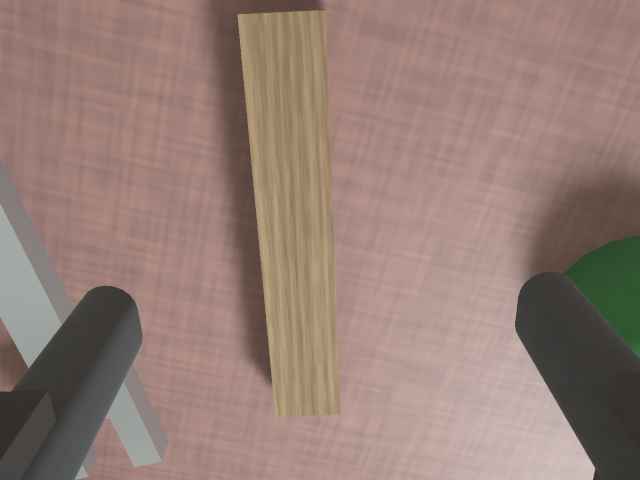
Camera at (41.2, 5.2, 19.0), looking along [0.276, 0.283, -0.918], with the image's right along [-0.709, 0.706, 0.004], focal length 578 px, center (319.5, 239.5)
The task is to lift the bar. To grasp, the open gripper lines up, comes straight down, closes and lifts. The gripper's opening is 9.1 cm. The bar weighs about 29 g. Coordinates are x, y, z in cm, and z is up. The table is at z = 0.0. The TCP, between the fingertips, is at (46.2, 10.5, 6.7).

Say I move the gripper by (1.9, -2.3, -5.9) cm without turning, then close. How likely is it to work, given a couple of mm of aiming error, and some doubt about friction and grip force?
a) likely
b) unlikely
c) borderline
a

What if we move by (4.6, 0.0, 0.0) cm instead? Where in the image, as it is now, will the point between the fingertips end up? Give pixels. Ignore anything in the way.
(204, 419)

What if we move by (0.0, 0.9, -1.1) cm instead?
(349, 311)

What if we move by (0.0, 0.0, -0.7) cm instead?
(326, 297)

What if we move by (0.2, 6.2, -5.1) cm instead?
(442, 349)
